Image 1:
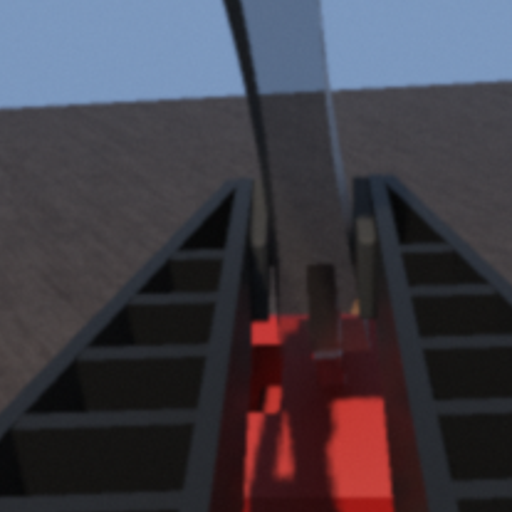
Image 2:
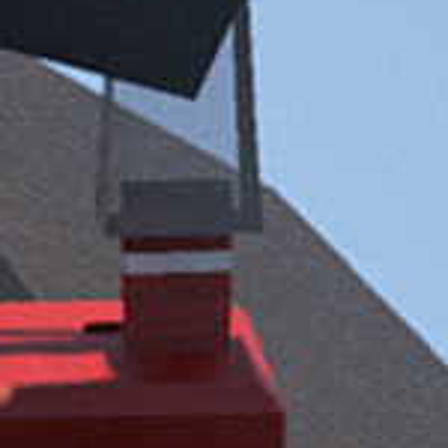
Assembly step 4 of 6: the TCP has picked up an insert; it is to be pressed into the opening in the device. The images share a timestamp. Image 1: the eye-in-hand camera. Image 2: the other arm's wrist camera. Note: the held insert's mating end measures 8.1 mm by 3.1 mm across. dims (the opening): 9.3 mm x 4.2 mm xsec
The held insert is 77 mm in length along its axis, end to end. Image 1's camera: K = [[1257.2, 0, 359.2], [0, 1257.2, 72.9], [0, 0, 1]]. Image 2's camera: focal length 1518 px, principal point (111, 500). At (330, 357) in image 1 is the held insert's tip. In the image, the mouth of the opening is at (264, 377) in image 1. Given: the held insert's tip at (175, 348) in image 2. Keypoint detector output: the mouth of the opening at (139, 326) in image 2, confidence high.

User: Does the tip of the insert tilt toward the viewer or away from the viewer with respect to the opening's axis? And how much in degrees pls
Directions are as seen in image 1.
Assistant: 0°

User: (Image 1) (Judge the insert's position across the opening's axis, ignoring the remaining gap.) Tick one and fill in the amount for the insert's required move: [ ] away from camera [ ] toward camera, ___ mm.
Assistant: Toward camera, 1 mm

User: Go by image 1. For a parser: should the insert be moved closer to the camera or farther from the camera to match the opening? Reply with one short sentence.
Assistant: It should be moved closer to the camera.

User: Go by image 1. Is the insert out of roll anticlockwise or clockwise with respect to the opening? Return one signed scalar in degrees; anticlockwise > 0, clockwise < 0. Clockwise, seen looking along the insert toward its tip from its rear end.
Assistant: 5

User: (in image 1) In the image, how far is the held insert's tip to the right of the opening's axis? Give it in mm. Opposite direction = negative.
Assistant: 8

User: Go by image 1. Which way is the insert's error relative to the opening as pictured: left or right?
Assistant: Right

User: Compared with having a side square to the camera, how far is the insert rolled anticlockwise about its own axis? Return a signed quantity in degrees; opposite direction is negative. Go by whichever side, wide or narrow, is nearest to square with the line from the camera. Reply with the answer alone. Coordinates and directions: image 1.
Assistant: -6

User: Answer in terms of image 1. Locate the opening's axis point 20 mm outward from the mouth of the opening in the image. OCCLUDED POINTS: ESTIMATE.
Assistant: (240, 275)

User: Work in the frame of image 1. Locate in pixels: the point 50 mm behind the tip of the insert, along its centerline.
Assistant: (283, 48)

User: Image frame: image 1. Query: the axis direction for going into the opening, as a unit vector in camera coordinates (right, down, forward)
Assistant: [0.07, 0.71, 0.70]

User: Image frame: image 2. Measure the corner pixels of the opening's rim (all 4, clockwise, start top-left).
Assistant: (83, 321), (194, 319), (197, 332), (83, 334)

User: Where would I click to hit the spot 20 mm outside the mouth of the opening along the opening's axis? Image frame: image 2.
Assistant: (137, 76)

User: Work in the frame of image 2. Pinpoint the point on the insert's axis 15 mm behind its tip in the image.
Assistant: (176, 152)

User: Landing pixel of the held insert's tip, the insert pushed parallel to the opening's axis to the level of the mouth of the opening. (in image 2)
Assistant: (175, 350)

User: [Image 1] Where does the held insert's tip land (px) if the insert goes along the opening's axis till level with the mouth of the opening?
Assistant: (331, 358)
